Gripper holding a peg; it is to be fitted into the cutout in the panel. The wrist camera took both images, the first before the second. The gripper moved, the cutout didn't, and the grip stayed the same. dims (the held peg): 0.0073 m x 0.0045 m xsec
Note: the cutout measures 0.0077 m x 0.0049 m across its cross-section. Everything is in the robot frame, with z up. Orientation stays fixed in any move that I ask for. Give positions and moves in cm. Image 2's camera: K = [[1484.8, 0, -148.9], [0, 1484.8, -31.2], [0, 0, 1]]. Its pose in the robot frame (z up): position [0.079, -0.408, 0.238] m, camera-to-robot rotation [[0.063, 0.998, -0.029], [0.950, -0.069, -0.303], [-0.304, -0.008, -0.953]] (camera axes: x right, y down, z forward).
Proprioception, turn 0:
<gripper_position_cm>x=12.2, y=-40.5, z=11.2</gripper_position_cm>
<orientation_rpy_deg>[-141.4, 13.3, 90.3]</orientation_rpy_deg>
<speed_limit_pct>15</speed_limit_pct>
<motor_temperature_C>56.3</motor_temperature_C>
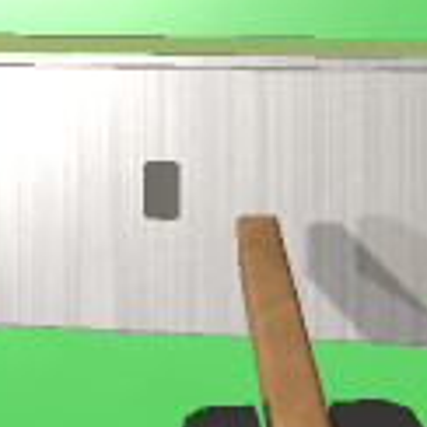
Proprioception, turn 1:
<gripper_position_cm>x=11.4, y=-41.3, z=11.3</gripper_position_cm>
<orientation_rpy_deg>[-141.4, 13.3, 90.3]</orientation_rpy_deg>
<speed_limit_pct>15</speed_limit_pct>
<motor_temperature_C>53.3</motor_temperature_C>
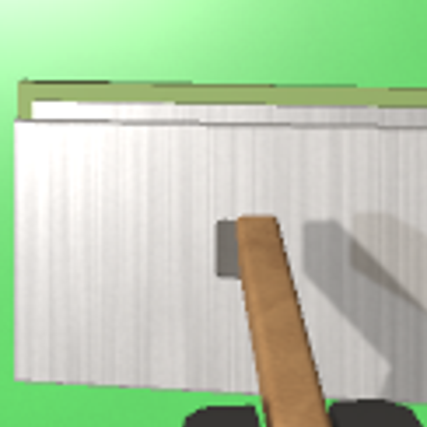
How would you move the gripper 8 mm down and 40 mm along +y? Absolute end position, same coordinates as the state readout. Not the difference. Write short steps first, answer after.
Now at x=11.4, y=-41.3, z=11.3
Move by x=0.0, y=4.0, z=-0.8
x: 11.4 + 0.0 = 11.4
y: -41.3 + 4.0 = -37.3
z: 11.3 - 0.8 = 10.5
=> x=11.4, y=-37.3, z=10.5

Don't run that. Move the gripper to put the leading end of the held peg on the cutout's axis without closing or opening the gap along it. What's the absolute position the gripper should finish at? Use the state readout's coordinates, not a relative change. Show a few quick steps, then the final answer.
Now at x=11.4, y=-41.3, z=11.3
Move by x=0.5, y=-0.2, z=0.0
x: 11.4 + 0.5 = 11.9
y: -41.3 - 0.2 = -41.5
z: 11.3 + 0.0 = 11.3
=> x=11.9, y=-41.5, z=11.3

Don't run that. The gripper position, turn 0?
x=12.2, y=-40.5, z=11.2

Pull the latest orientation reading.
[-141.4, 13.3, 90.3]

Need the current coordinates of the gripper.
x=11.4, y=-41.3, z=11.3
